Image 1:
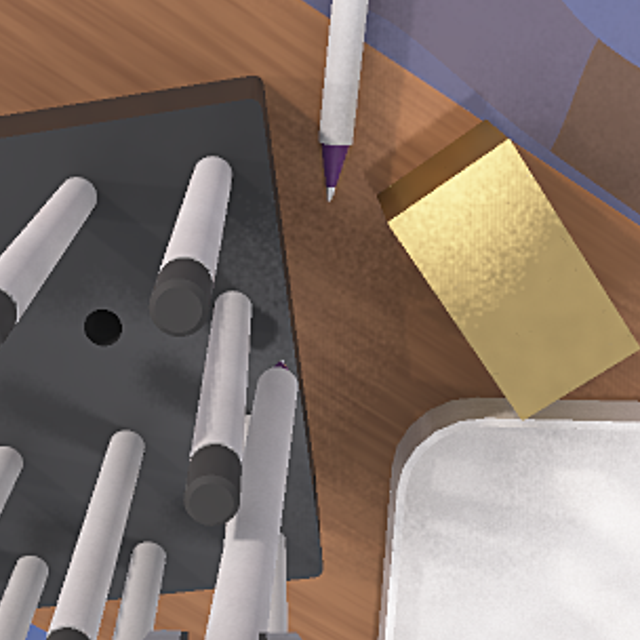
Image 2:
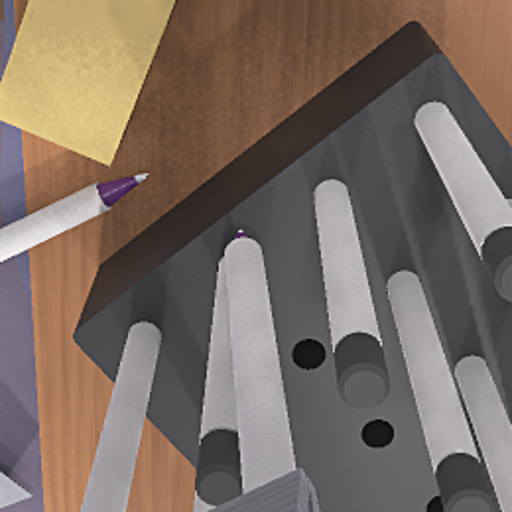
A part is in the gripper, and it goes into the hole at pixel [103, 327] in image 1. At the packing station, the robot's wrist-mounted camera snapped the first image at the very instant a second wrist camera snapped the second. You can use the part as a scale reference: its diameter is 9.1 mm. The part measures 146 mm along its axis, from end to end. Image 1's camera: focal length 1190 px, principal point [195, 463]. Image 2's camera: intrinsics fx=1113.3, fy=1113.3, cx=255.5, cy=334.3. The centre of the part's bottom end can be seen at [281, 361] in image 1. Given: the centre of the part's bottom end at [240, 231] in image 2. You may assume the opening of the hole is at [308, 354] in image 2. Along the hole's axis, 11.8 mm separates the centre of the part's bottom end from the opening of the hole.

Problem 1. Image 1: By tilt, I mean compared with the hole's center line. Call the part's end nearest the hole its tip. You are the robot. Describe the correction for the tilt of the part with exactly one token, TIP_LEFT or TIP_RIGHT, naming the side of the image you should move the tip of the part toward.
TIP_LEFT
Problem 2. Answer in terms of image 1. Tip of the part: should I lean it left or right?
Left.
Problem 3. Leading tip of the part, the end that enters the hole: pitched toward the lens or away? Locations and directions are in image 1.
Toward the lens
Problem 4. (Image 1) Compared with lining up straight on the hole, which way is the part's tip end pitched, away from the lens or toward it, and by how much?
Toward the lens, 3°
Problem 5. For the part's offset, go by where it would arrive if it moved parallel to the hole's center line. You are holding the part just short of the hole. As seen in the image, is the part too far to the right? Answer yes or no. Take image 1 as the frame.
Yes
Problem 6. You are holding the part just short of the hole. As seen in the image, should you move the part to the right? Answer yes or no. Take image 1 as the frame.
No
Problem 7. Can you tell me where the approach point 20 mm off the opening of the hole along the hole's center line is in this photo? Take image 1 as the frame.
[91, 353]
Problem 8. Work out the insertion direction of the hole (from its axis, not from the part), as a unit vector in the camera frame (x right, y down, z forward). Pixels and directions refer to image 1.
[0.06, -0.40, 0.91]
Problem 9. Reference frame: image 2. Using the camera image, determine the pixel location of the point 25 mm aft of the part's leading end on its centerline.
[245, 270]
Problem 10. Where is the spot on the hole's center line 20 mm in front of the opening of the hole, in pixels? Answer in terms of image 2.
[311, 387]
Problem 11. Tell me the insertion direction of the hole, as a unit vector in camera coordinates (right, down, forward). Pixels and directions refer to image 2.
[0.01, -0.42, 0.91]
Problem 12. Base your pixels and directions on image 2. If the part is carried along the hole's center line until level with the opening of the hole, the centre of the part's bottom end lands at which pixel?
[241, 216]
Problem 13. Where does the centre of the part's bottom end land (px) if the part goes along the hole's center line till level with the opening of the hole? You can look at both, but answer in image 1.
[281, 345]
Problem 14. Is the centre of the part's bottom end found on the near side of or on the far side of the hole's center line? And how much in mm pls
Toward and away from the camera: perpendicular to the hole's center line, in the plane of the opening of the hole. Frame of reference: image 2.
40 mm to the near side
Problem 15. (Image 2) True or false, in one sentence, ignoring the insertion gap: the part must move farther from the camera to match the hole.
True, it must move farther from the camera.
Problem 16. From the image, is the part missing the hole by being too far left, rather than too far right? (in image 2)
Yes
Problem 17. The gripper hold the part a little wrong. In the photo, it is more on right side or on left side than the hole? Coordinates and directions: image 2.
Left side
